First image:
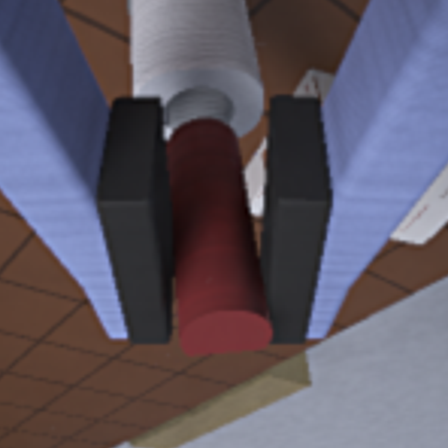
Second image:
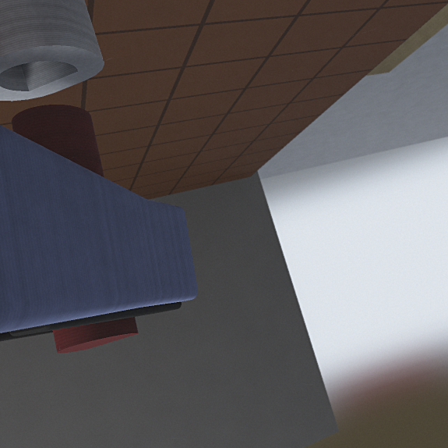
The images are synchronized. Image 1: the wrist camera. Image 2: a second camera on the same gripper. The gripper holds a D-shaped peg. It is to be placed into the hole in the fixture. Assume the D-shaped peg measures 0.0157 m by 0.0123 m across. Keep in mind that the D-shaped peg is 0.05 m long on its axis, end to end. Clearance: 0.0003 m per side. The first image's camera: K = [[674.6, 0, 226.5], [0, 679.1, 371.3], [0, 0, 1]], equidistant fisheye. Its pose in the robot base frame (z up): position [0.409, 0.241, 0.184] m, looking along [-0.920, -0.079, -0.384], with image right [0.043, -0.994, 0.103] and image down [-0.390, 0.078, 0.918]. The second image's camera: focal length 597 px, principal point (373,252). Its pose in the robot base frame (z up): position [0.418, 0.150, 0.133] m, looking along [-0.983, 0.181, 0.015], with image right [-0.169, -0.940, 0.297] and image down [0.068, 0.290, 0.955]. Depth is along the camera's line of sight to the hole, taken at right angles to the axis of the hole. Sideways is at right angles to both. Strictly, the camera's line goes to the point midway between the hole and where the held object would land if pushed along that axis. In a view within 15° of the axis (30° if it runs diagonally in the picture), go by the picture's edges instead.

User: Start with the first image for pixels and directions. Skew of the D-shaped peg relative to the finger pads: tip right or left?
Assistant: Left
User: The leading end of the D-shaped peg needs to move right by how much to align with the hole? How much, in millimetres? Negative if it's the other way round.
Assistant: 0
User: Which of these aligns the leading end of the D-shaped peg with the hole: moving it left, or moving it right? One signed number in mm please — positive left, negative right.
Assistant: 0
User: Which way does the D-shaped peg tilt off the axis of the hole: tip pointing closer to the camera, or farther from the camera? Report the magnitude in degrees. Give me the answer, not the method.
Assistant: Farther, 9 degrees
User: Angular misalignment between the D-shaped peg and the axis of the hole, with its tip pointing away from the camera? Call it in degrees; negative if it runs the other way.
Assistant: 9
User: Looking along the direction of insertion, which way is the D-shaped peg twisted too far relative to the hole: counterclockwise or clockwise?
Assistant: counterclockwise
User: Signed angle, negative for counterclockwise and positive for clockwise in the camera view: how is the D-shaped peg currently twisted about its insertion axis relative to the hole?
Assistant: -2°
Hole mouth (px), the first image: (198,113)
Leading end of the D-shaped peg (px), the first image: (202,146)
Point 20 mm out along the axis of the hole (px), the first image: (206,181)
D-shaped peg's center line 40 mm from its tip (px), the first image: (220,291)
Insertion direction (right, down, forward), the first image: [-0.10, -0.92, 0.38]
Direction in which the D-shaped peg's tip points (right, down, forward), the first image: [-0.10, -0.85, 0.52]
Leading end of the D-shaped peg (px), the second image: (52,120)
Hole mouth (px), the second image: (38,76)
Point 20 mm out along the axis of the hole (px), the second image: (66,164)
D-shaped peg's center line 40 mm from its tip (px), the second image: (89,296)
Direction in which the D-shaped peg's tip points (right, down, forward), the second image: [-0.26, -0.96, 0.13]
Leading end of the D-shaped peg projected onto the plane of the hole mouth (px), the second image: (38,76)
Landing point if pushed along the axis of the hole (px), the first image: (198,113)
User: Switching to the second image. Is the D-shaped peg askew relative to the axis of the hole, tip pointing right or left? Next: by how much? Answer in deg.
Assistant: Right, 5 degrees
